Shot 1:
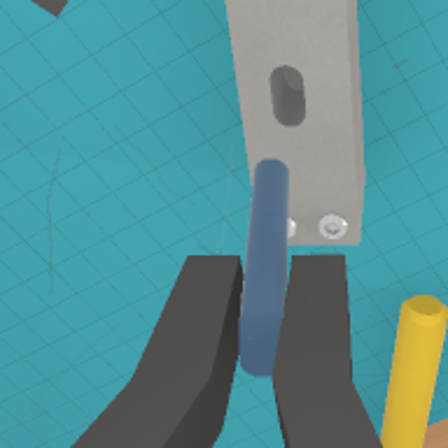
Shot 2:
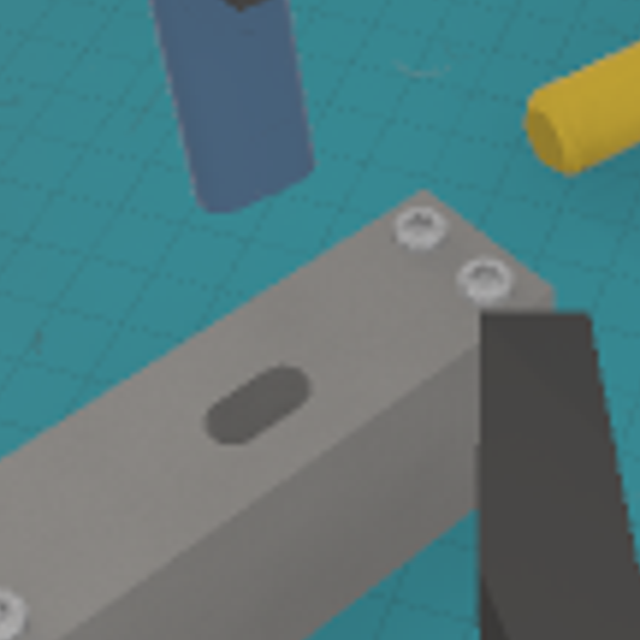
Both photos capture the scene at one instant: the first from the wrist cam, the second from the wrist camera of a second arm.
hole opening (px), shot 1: (288, 96)
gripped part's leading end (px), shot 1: (271, 190)
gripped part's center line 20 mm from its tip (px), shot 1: (267, 256)
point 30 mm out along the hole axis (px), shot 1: (267, 169)
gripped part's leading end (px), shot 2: (256, 179)
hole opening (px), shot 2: (258, 404)
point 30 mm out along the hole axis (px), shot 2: (223, 201)
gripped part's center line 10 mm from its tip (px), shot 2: (238, 91)
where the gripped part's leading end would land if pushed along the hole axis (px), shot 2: (286, 383)
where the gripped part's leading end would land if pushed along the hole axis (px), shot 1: (291, 115)

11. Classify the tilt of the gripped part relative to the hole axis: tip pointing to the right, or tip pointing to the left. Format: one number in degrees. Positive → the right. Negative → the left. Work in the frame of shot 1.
-5

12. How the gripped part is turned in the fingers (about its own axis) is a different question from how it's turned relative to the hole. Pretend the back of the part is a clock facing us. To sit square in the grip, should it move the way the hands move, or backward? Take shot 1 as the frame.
It should move backward, 7°.

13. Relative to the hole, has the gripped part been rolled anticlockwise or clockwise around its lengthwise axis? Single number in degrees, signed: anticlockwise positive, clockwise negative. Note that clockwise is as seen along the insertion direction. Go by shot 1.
-7

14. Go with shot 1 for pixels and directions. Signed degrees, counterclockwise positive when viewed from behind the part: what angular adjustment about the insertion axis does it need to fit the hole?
+7

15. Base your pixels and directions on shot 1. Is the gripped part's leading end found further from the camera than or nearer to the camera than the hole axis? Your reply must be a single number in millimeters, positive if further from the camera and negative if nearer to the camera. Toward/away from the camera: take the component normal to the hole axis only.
3.7

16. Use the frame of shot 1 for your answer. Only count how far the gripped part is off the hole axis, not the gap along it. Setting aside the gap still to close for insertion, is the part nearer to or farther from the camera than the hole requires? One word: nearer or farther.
farther

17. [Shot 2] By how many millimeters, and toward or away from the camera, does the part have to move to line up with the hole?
2.2 mm toward the camera.

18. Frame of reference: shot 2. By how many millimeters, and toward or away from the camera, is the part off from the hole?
2.2 mm away from the camera.
